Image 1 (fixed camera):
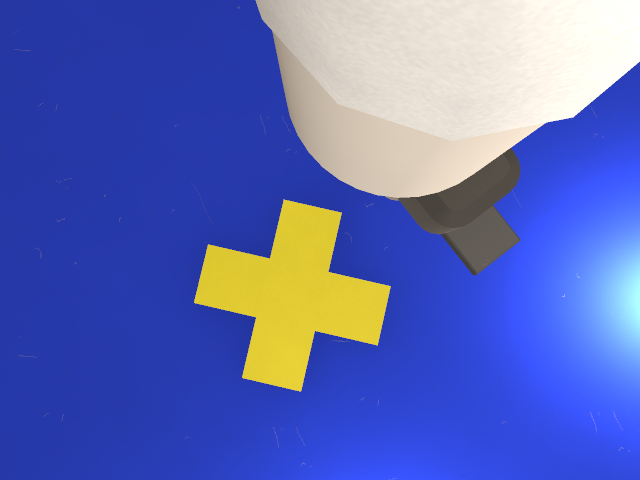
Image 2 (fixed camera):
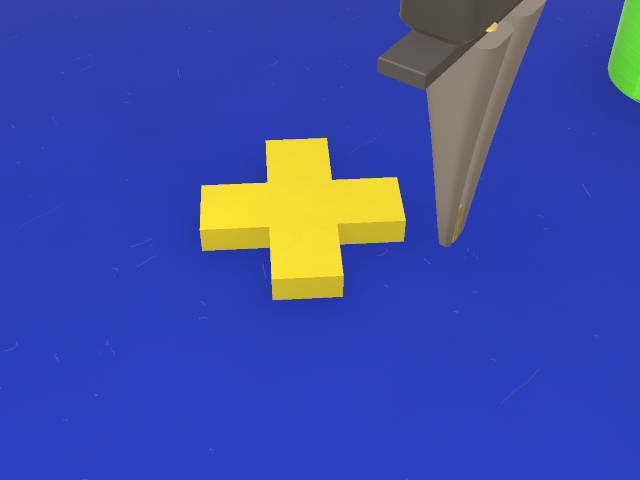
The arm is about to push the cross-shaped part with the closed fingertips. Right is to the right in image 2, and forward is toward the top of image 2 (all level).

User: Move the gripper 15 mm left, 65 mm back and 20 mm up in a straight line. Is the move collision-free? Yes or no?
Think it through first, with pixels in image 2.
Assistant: Path of the gripper's tip: (450, 238) to (433, 325)
Height above the table: 7 mm to 26 mm
Nothing is in the way.
Answer: Yes
